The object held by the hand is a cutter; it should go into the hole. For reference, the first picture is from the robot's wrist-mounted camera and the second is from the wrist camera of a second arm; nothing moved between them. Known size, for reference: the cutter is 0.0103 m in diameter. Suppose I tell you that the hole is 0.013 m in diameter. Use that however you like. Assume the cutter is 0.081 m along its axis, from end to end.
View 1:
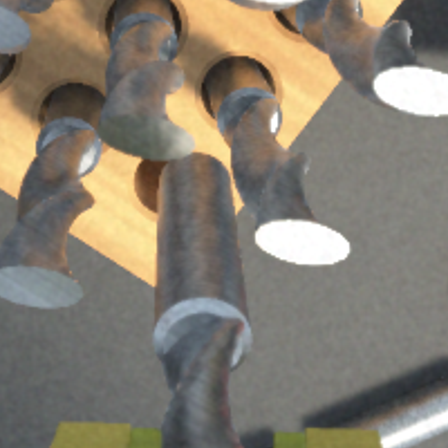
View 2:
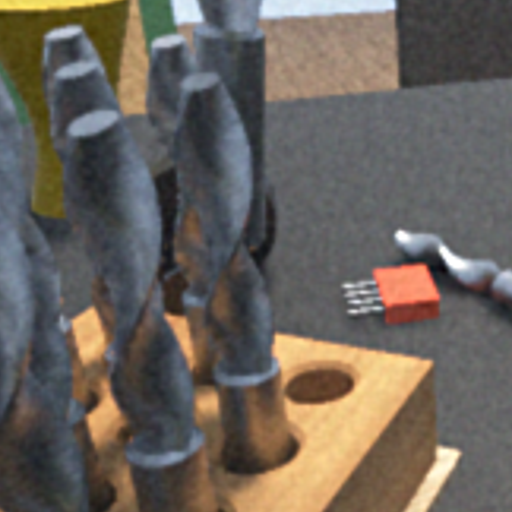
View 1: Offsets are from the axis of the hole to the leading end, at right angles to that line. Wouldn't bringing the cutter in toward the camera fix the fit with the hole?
No
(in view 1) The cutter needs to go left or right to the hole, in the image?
Left
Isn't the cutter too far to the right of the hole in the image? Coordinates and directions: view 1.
Yes
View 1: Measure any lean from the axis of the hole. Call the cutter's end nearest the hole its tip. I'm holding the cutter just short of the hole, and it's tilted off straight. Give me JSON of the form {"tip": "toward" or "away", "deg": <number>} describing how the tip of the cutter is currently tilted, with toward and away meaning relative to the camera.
{"tip": "toward", "deg": 6}
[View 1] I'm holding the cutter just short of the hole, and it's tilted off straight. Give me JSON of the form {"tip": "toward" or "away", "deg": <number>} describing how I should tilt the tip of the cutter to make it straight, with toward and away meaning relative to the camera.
{"tip": "away", "deg": 6}
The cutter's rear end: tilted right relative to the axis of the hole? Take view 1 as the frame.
No
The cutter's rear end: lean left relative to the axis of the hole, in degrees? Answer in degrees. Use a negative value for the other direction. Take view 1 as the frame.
3
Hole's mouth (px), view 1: (170, 184)
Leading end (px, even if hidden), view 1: (194, 181)
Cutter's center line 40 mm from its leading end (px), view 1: (203, 369)
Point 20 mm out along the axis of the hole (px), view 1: (175, 230)
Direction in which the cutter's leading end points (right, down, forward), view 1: [0.00, -0.34, 0.94]
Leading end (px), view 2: (233, 243)
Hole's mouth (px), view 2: (318, 381)
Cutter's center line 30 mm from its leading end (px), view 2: (229, 66)
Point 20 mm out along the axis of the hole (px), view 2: (307, 285)
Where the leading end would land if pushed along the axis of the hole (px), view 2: (255, 384)
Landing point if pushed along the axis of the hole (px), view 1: (184, 122)
